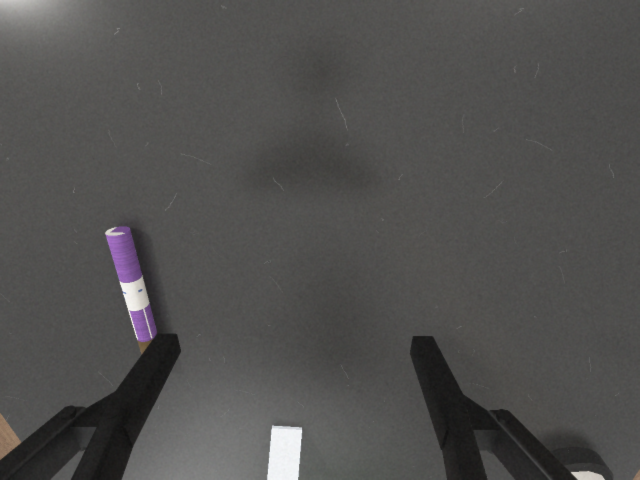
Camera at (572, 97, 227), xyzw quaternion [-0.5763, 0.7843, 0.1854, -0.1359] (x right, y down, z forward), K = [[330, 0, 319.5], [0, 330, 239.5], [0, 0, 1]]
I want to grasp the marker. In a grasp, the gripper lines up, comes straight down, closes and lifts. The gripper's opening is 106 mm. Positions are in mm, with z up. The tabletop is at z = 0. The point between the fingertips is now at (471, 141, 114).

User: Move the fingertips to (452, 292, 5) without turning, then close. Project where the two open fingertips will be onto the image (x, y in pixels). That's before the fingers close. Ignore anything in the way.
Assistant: (76, 304) and (203, 306)

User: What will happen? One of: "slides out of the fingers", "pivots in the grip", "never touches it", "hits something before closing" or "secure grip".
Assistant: secure grip

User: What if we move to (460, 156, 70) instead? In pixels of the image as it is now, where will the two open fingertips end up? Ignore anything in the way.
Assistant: (192, 309) and (370, 311)

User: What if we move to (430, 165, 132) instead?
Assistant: (159, 446) and (385, 448)

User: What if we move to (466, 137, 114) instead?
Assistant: (191, 348) and (421, 350)

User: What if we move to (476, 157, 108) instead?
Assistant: (146, 333) and (370, 335)

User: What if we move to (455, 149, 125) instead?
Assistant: (168, 390) and (404, 392)

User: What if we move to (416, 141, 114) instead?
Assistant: (228, 417) and (429, 418)
